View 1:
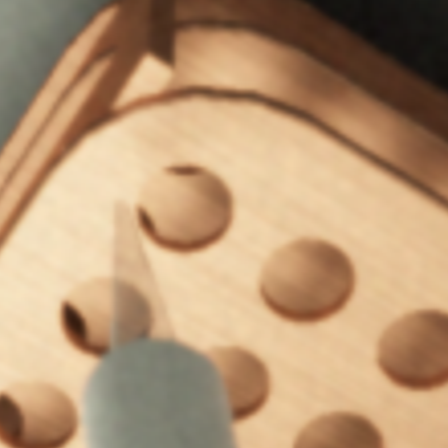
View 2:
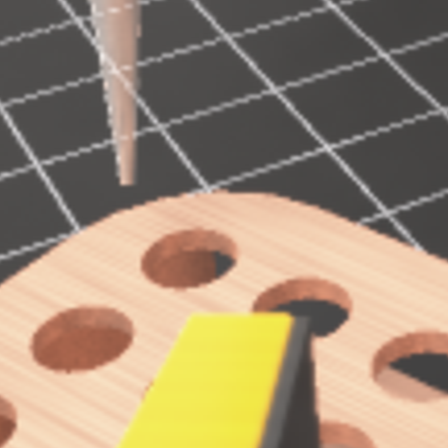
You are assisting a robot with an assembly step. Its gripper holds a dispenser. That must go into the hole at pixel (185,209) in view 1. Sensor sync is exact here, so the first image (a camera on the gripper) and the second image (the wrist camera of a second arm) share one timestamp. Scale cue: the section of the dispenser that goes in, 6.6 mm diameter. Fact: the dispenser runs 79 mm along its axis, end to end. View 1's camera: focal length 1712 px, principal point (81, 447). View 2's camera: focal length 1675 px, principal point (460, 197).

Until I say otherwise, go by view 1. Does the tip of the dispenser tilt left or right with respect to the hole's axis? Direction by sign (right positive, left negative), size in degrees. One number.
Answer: -6.1
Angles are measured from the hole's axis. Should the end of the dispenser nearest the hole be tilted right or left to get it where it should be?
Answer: right
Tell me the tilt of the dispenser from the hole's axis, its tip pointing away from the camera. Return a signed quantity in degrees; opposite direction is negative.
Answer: 0.6
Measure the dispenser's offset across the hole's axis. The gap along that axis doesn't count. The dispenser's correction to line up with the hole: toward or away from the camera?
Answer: Away
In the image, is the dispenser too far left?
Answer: Yes
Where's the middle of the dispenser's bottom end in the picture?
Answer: (120, 206)
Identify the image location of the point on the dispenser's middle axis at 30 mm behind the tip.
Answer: (148, 372)
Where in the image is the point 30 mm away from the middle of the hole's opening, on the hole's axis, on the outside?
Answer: (183, 370)
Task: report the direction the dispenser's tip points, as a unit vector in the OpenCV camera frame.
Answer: [-0.05, -0.55, 0.83]
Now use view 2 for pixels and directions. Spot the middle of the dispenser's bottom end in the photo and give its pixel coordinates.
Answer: (127, 181)
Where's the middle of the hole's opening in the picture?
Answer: (189, 258)
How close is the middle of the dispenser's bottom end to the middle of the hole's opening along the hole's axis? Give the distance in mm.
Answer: 6.8 mm
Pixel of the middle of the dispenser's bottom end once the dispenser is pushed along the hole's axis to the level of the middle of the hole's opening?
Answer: (138, 235)
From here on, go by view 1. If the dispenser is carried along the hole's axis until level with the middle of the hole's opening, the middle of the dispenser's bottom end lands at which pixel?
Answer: (123, 174)
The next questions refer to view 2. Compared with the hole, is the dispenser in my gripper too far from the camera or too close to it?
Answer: It's too far from the camera.
